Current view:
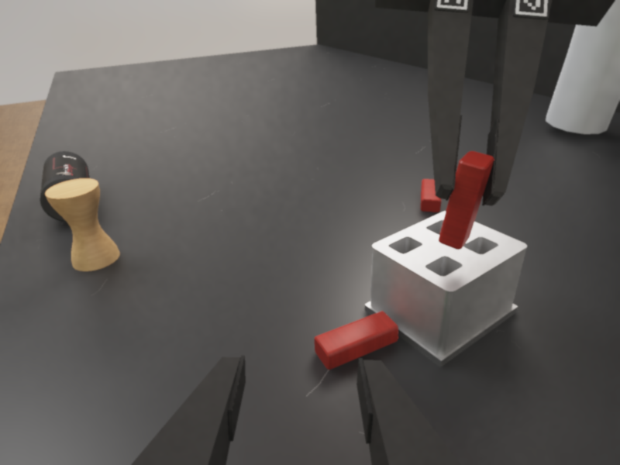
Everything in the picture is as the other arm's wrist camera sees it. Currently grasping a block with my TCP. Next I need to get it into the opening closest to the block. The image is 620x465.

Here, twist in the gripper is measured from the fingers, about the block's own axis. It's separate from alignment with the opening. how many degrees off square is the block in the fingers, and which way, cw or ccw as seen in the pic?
23° cw

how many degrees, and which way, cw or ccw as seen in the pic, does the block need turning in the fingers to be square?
23° ccw

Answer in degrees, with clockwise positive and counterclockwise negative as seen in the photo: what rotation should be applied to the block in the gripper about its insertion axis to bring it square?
-23°

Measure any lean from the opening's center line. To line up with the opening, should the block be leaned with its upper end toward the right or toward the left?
Its upper end should be leaned toward the left.

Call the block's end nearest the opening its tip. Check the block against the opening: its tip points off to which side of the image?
Left

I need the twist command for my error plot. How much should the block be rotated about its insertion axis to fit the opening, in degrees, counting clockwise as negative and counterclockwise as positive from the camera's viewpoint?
-20°

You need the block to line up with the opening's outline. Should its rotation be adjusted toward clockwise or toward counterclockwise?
It should be adjusted toward clockwise.

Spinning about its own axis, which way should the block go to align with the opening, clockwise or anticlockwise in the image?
It should go clockwise.

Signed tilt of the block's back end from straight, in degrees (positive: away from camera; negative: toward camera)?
-2°

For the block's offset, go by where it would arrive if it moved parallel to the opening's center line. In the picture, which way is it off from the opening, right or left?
right

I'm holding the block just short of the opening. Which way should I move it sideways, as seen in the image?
Left.

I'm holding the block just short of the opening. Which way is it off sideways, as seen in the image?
Right.

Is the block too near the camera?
No

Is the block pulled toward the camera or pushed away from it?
pushed
